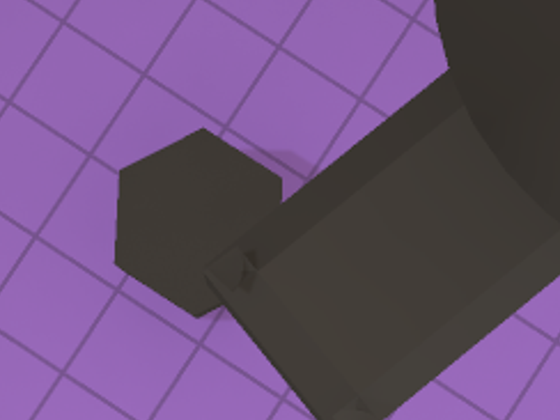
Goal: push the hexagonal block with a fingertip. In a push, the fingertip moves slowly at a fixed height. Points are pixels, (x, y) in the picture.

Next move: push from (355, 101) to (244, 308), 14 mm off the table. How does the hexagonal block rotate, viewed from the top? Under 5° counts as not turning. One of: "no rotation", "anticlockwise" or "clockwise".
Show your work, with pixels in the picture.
In the picture, it goes mostly down.
The center of mass is at (200, 227).
The push's line passes right of the center of mass.
Pushing down, right of the center of mass, turns it clockwise.
Answer: clockwise
